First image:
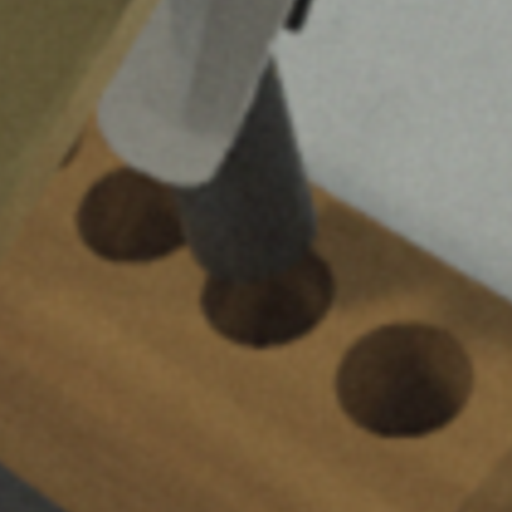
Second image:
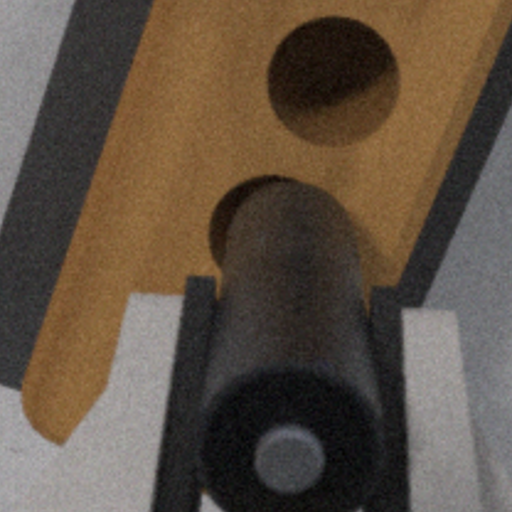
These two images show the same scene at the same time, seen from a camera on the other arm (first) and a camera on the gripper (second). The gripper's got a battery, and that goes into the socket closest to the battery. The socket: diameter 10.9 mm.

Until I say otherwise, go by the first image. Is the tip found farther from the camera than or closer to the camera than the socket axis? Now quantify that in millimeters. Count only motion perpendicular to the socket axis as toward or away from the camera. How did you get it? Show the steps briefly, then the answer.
The first image: tip at [254, 234], socket at [267, 292]
The second image: tip at [291, 243], socket at [272, 236]
Let g be the gap along the axis, d the offset away from the first image's camera, and s the offset to the right in the first image
s ≈ -0.2 mm
In the first image it looks 4.7 mm out along the axis: 0.61 g + 0.79 d = 4.7
In the second image it looks 0.4 mm out along the axis: 0.33 g - 0.53 d + 0.78 s = 0.4
Solving: g = 5.0 mm, d = 2.1 mm
=> Farther, 2.1 mm
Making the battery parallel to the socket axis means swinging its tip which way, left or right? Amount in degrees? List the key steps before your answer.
Tip at [254, 234]
10 mm back along its center line: [228, 149]
If it were straight, that would be at [237, 151]
The difference has a component of 7.9 px left
At about 13.14 px/mm, that's 7.9 / 13.14 = 0.6 mm
Its tail end leans asin(0.6 / 10) = 3° that way, so its tip points right
=> Left, 3°
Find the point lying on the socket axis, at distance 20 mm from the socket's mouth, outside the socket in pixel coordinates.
[234, 128]
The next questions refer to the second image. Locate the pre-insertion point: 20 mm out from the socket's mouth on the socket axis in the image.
[265, 326]
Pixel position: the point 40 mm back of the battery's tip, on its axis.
[289, 426]
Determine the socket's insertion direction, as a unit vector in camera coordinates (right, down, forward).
[0.01, -0.37, 0.93]
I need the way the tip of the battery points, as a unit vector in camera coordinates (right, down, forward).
[0.00, -0.30, 0.95]
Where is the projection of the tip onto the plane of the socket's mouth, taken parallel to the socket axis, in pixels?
[292, 223]
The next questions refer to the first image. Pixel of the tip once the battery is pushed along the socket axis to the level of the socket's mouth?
[261, 272]
